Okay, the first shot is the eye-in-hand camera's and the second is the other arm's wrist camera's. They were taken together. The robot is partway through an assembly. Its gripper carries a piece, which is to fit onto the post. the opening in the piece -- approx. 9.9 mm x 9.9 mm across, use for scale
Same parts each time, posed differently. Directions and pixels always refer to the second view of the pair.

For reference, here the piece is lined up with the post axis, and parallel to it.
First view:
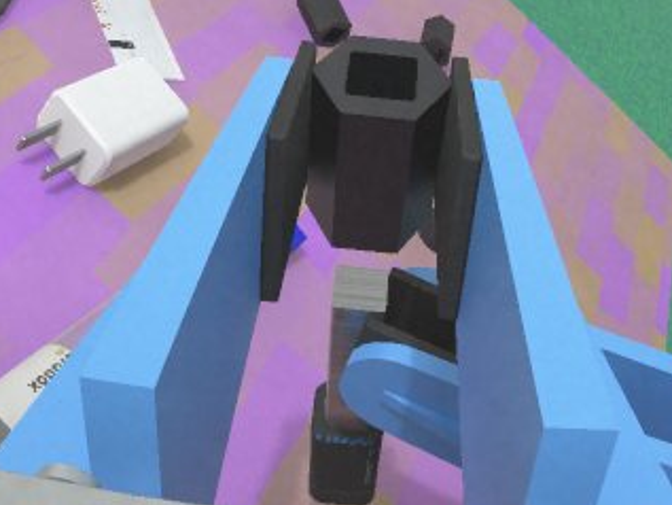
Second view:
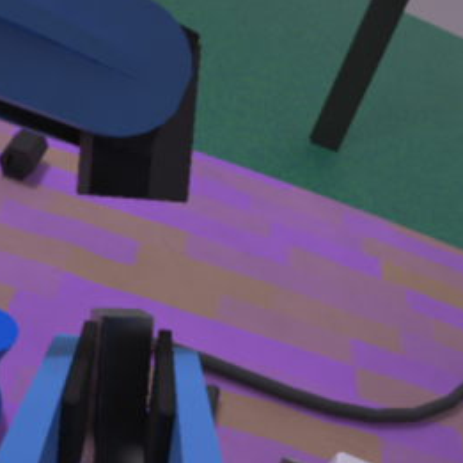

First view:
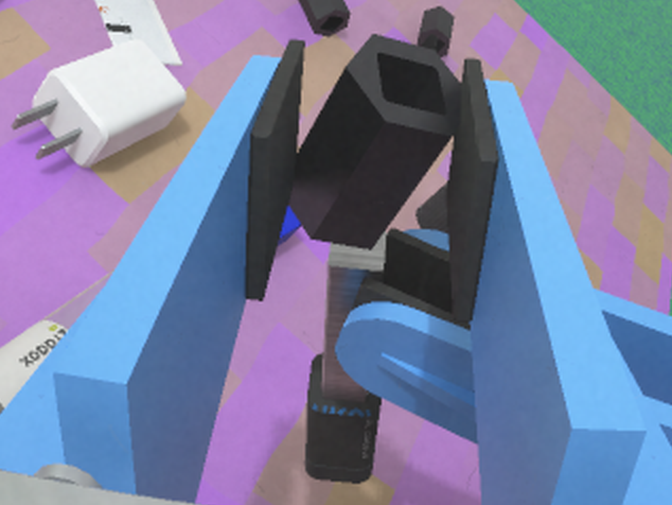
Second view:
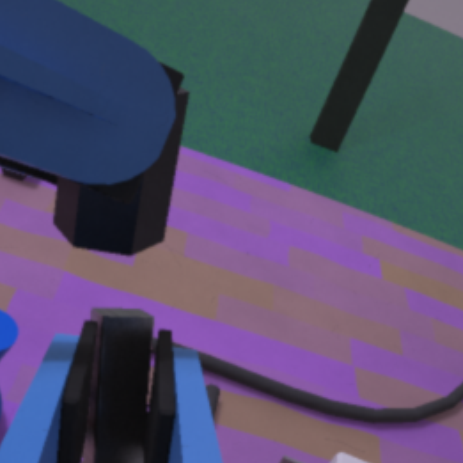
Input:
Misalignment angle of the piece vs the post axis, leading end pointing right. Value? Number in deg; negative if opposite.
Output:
-3

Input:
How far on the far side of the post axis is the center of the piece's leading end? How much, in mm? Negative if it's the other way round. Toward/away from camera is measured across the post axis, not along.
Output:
3.2

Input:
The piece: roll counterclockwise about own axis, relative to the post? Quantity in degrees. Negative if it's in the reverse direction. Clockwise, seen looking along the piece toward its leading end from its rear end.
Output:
11

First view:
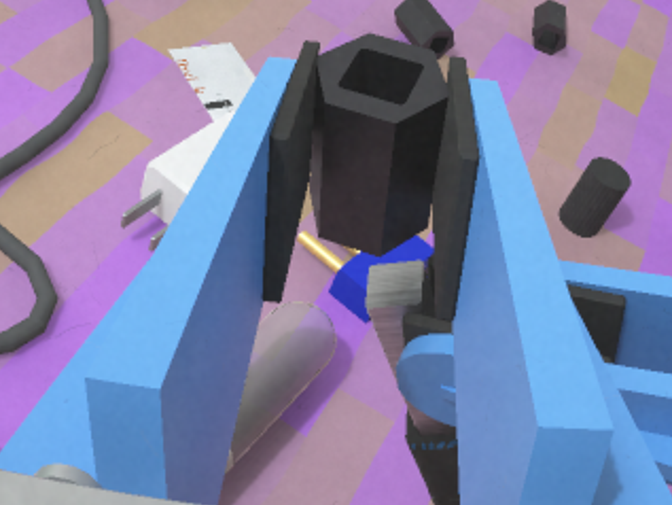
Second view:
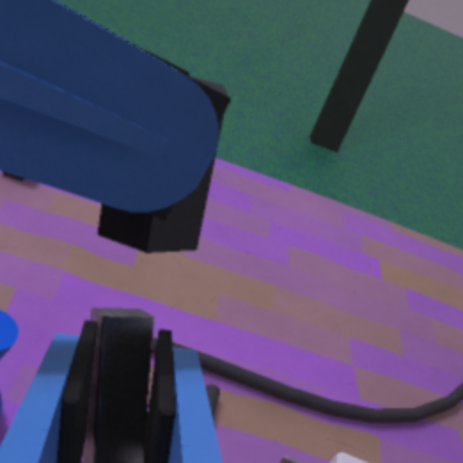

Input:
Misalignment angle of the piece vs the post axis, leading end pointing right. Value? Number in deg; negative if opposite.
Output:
-5

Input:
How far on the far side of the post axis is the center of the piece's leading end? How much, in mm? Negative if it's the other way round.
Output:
2.4

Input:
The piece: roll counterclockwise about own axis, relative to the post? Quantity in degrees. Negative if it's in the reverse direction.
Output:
-15
